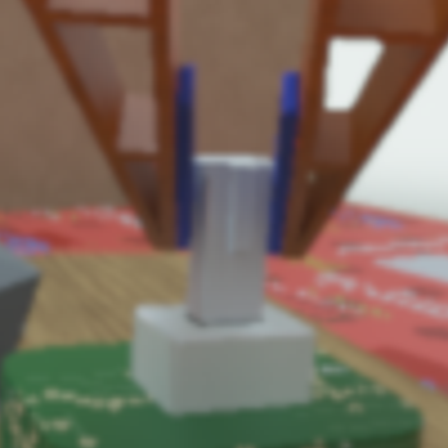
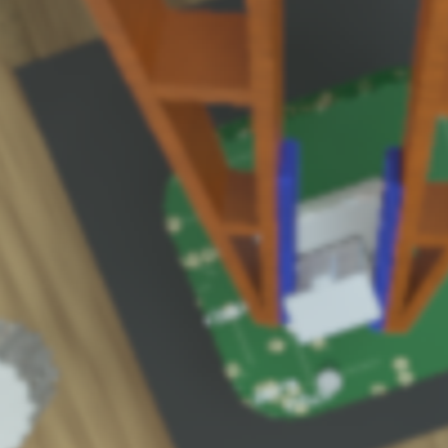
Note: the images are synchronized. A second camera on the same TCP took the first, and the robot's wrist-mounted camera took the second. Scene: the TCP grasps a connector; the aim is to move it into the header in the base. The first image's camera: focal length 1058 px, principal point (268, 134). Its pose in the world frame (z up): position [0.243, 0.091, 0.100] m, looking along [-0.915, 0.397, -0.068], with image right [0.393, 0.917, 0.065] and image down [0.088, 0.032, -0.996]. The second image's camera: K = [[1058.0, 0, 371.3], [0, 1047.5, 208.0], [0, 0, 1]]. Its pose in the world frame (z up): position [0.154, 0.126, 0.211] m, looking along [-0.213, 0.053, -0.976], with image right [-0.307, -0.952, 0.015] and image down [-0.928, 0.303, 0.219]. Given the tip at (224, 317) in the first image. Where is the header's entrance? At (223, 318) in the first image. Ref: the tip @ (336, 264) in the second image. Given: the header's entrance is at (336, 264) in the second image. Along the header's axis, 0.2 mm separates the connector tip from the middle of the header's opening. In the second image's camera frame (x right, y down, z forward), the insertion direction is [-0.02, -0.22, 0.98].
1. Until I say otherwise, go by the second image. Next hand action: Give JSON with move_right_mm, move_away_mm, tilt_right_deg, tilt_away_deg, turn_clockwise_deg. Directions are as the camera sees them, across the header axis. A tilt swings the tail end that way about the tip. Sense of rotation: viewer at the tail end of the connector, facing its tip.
{"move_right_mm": 0.0, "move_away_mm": 0.0, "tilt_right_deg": 0, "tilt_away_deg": 0, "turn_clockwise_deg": 0}
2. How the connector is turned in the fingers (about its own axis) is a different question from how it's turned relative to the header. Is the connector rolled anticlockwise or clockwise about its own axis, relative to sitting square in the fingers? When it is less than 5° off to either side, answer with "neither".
Anticlockwise
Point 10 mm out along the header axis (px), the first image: (228, 243)
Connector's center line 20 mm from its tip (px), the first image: (234, 165)
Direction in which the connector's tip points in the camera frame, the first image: [-0.07, 0.99, 0.08]
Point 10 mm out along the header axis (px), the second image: (334, 284)
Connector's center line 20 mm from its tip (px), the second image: (332, 306)
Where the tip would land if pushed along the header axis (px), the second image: (336, 263)
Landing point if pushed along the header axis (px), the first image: (223, 318)
